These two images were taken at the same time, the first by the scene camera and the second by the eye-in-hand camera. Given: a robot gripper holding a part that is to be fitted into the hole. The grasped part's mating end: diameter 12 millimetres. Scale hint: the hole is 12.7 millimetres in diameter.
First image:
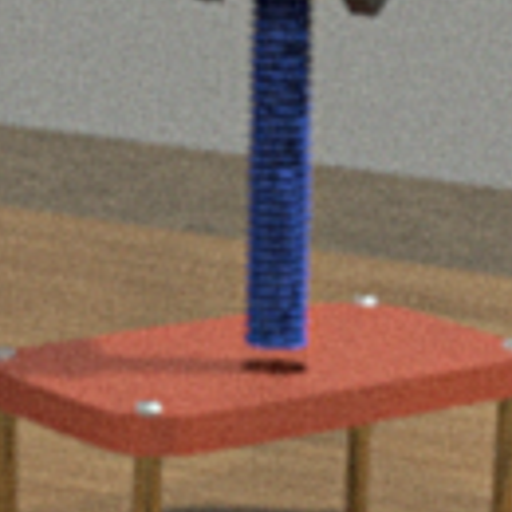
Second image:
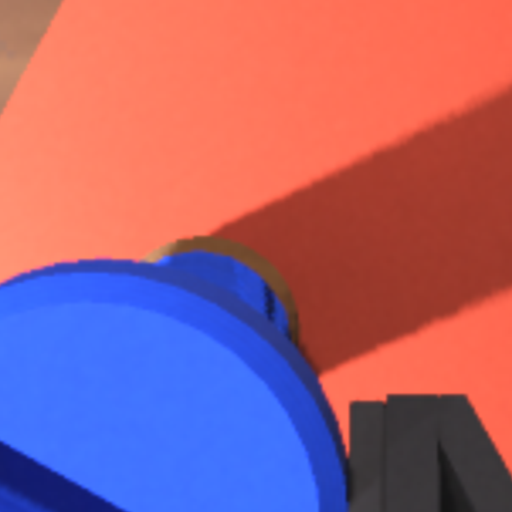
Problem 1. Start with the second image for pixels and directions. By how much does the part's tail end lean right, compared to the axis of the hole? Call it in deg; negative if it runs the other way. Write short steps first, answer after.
Tip at (200, 339)
50 mm back along its center line: (131, 457)
If it were straight, that would be at (124, 458)
The difference has a component of 6.9 px right
At about 19.77 px/mm, that's 6.9 / 19.77 = 0.3 mm
Its tail end leans asin(0.3 / 50) = 0° that way
=> 0
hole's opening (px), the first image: (274, 367)
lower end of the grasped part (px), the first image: (275, 343)
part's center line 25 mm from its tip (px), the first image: (278, 204)
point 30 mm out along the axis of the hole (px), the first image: (279, 200)
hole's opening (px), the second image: (203, 330)
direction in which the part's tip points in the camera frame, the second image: [0.12, -0.09, 0.99]
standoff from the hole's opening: 4.3 mm
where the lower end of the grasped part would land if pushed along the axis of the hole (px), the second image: (205, 331)
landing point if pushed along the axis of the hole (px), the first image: (274, 366)
